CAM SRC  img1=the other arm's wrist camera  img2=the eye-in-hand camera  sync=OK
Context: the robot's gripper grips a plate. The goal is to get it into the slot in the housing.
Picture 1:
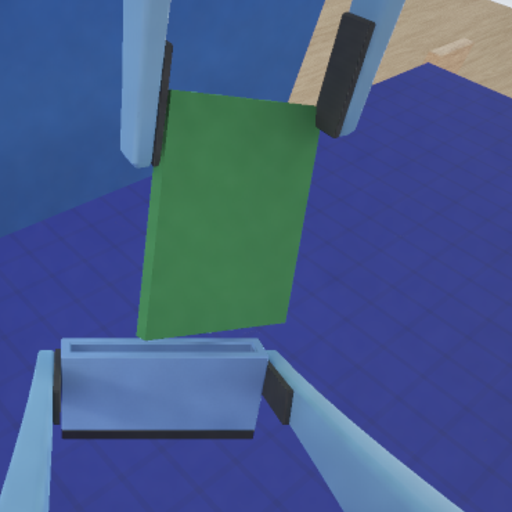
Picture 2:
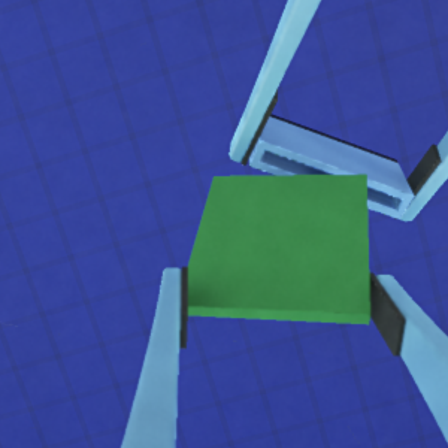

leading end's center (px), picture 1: (215, 329)
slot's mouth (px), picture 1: (162, 346)
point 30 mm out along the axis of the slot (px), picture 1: (170, 256)
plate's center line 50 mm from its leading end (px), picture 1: (239, 161)
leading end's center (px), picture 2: (288, 179)
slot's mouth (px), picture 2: (331, 181)
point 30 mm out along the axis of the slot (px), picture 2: (342, 222)
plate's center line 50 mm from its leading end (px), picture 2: (275, 274)
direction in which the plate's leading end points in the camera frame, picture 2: [0.21, -0.65, 0.73]
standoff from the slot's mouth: 4 mm
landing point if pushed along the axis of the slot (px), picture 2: (287, 174)
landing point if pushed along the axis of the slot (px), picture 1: (213, 341)
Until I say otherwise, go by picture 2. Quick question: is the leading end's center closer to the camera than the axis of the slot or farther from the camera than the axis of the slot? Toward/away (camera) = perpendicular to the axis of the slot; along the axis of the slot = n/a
closer
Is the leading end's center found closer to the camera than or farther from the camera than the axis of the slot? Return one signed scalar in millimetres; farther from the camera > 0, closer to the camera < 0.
-6
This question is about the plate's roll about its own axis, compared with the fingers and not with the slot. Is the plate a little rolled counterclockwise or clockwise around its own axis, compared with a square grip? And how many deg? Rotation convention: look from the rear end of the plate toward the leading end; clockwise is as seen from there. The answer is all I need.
counterclockwise, 11 degrees
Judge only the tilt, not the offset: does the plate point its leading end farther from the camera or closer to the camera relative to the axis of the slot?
closer
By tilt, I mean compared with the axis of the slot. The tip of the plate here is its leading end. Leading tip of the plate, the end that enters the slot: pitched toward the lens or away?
Toward the lens
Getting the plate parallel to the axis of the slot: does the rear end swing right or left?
right
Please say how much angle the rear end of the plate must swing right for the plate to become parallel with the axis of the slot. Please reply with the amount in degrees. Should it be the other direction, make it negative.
9
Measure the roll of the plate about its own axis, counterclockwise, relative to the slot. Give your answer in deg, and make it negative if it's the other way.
27
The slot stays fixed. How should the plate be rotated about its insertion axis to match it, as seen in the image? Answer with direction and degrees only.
clockwise 27 degrees
